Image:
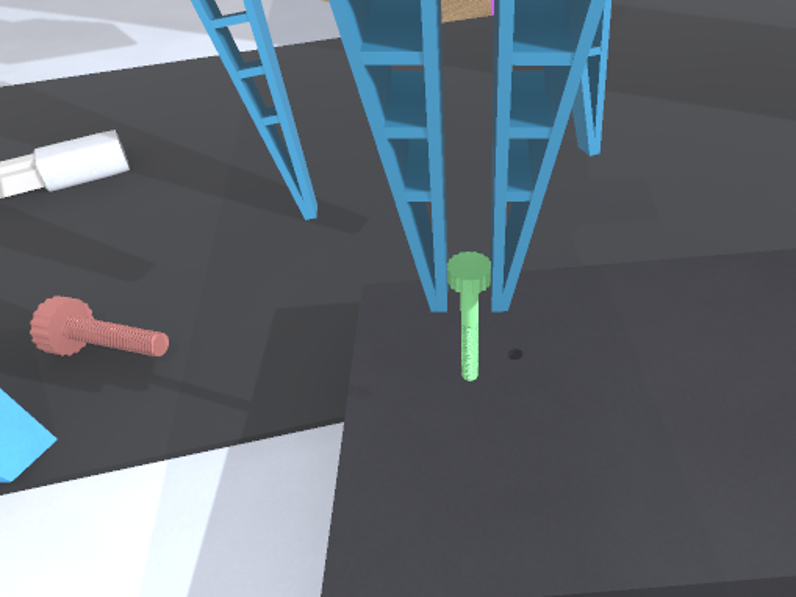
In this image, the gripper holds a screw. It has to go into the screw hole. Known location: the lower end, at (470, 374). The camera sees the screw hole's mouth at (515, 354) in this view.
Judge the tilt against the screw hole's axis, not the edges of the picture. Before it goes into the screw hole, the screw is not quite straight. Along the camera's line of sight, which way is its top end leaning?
Toward the camera
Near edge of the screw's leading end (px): (470, 381)
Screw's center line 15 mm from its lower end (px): (469, 315)
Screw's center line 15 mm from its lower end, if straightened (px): (462, 310)
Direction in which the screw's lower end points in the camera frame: [-0.02, 0.74, 0.67]
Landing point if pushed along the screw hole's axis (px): (475, 424)
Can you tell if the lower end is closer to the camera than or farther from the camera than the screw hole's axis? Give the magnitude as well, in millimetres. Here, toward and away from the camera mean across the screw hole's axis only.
18.7 mm closer
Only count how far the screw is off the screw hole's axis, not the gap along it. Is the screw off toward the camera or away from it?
toward
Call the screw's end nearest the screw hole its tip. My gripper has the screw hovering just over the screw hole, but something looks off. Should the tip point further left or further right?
Further right.
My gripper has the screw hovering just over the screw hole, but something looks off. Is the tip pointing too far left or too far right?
Too far left.
